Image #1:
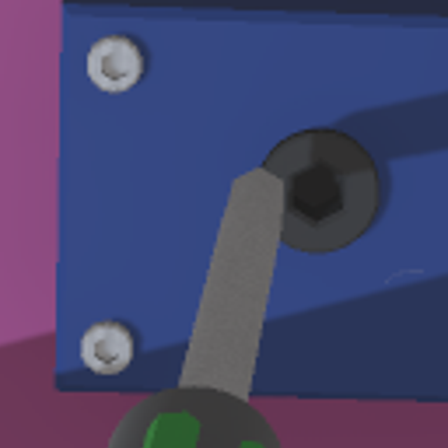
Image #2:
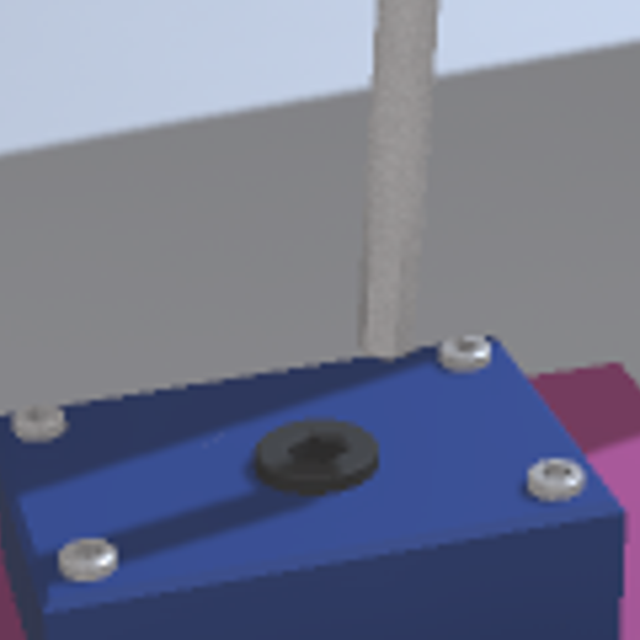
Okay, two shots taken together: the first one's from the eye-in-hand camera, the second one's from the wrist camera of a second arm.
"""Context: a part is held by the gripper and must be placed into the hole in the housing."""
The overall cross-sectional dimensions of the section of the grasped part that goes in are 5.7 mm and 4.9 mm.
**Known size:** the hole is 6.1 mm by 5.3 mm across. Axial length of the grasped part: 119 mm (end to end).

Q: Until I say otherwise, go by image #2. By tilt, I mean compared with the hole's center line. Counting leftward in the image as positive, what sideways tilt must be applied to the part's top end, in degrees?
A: 5.1°

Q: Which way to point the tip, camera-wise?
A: Away from the camera.

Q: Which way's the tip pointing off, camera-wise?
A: Toward the camera.

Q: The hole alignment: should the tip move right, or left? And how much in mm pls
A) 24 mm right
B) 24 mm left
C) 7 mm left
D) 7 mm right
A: C

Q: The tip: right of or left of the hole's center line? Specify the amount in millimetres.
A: Right, 7 mm
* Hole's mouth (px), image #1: [319, 194]
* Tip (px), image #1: [258, 193]
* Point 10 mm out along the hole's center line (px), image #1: [325, 219]
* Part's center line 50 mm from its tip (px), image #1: [216, 377]
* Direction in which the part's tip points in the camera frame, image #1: [0.09, -0.46, 0.88]
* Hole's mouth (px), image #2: [315, 446]
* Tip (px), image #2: [384, 350]
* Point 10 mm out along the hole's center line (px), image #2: [311, 355]
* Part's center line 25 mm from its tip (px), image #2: [401, 89]
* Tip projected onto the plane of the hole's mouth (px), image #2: [386, 446]
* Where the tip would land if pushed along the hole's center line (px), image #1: [254, 168]

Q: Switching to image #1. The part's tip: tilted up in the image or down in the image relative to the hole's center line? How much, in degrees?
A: Up, 3.2°

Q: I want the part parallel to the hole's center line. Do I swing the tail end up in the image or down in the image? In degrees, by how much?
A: Up, 3.2°
